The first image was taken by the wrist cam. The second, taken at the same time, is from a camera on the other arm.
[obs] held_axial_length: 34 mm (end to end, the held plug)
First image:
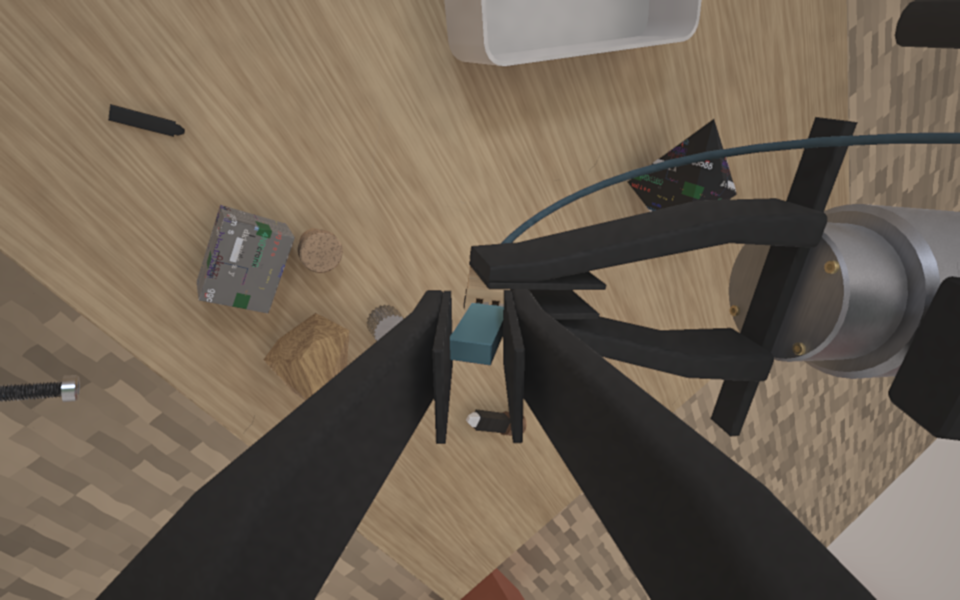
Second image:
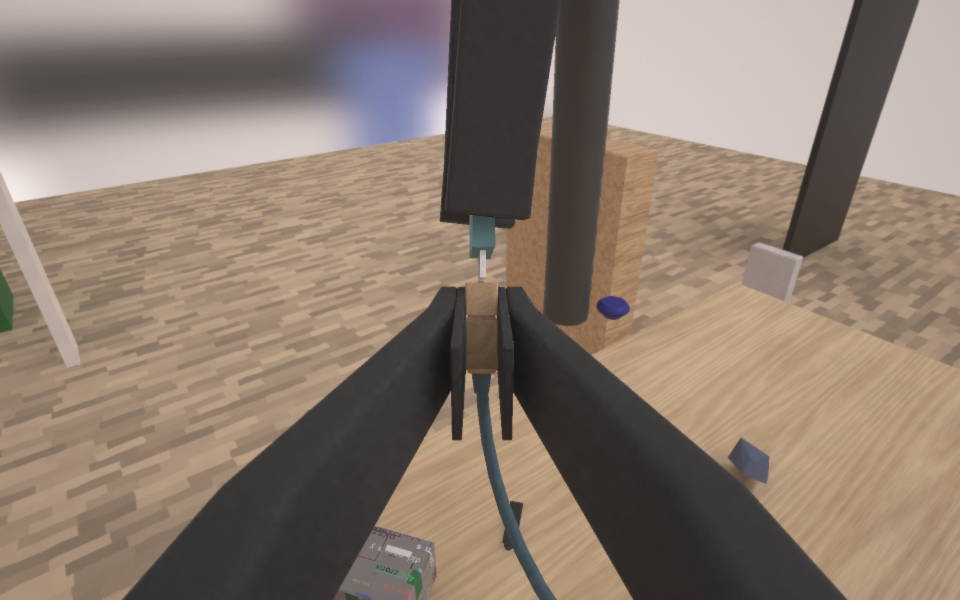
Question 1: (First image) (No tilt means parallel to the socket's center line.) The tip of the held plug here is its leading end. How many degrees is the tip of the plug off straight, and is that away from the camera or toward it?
2°, away from the camera
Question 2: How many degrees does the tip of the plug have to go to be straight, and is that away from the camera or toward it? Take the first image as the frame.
2°, toward the camera
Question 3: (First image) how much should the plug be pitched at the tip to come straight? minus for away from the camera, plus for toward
+2°
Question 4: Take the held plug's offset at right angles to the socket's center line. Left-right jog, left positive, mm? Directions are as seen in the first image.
2.2 mm
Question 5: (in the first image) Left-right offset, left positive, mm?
-2.2 mm
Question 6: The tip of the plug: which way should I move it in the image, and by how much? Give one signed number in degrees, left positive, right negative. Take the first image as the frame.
11°
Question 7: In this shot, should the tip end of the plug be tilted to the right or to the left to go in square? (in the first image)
It should be tilted to the left.
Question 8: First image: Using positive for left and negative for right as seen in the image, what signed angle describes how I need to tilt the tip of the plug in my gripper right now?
11°
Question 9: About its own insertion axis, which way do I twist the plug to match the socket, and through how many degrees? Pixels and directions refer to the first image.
Clockwise, through 5 degrees.
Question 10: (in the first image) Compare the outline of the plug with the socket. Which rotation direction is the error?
Counterclockwise
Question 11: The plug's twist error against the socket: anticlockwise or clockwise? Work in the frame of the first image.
The twist error is anticlockwise.
